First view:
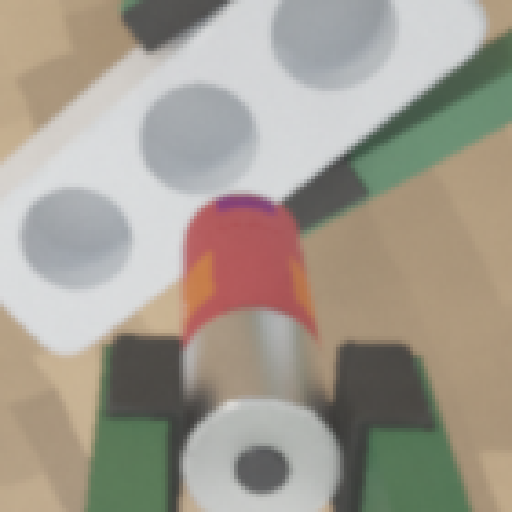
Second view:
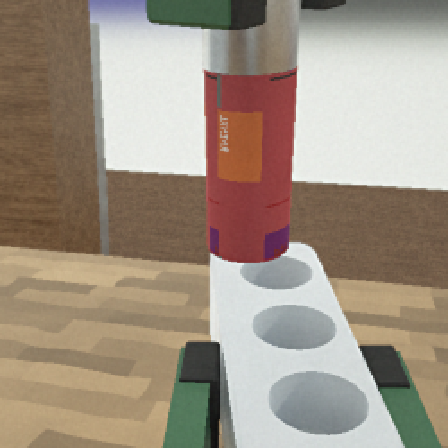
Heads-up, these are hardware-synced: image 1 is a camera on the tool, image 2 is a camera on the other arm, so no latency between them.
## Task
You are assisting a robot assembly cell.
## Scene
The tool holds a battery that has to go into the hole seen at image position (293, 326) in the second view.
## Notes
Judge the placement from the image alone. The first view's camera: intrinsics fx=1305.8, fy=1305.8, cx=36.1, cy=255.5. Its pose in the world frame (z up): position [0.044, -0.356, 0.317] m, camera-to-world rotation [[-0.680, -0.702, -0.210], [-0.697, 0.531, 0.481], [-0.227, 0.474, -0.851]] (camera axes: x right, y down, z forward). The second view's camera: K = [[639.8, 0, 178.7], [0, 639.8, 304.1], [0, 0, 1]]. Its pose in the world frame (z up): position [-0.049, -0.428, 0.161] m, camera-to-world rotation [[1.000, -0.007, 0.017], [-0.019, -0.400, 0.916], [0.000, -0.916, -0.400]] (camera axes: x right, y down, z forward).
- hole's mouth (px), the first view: (198, 140)
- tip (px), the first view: (240, 244)
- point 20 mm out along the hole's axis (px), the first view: (197, 178)
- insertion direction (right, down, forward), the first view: [0.12, -0.43, 0.90]
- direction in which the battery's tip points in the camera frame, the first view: [0.10, -0.43, 0.90]
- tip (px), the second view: (247, 245)
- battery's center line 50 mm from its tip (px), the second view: (250, 40)
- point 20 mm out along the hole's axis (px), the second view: (298, 261)
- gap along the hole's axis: 24 mm
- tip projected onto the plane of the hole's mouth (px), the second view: (245, 325)
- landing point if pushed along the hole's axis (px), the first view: (237, 192)
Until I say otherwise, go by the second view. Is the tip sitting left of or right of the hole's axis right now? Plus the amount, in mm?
left, 13 mm
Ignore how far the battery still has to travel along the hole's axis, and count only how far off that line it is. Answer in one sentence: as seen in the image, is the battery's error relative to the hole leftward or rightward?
Its error is leftward.
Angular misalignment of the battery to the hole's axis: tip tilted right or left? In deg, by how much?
right, 0.7°
